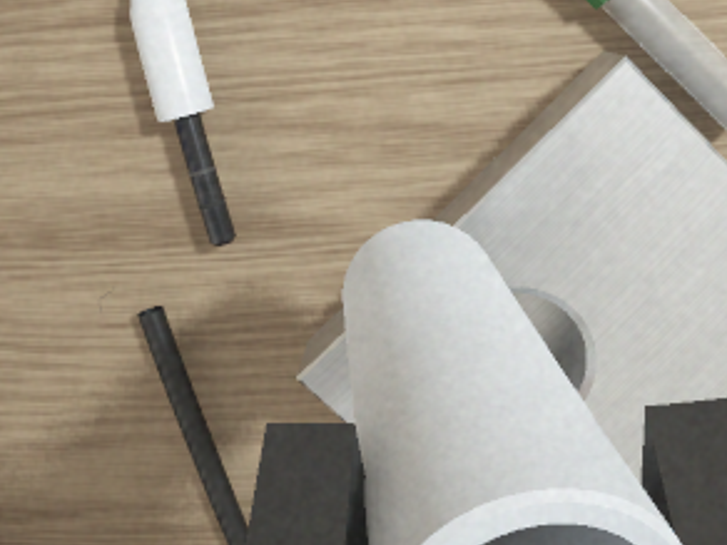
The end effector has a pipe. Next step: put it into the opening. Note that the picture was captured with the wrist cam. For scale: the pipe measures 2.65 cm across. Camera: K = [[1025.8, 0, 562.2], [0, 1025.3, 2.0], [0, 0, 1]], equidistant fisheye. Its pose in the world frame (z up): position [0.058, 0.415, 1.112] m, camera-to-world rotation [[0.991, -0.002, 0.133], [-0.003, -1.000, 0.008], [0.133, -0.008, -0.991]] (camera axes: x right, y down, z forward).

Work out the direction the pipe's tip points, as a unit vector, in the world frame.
[-0.10, 0.02, -0.99]

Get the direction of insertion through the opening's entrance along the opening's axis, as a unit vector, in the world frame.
[0.00, 0.00, -1.00]

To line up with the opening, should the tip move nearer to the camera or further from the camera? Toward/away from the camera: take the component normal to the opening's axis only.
Further

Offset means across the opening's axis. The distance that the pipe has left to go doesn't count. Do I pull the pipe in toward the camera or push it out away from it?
Push it out away from the camera, 28 mm.

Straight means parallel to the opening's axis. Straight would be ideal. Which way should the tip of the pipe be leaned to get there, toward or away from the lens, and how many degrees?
Away from the lens, 2°

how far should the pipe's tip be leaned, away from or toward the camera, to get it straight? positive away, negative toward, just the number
+2°

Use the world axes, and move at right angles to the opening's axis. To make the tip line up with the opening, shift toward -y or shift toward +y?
-y

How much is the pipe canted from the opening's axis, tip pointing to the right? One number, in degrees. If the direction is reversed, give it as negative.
-6

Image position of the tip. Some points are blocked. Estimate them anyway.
(420, 295)

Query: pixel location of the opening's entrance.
(514, 365)

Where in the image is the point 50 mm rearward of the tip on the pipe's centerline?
(461, 411)

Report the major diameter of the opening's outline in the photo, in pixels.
148 px

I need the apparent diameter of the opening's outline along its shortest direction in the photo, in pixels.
135 px

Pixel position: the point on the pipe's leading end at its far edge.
(432, 366)

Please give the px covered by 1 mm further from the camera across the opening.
4.4

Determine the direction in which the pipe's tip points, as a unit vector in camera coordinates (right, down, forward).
[-0.23, -0.01, 0.97]

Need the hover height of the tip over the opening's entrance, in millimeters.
35 mm

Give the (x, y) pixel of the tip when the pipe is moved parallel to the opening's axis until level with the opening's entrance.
(421, 249)
